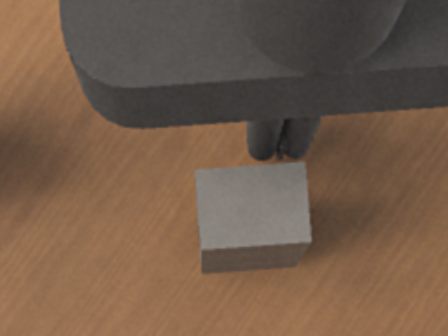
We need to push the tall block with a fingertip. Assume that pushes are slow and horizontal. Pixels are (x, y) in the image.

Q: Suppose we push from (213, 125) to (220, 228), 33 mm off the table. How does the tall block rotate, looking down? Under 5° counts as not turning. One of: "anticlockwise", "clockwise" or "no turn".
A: anticlockwise
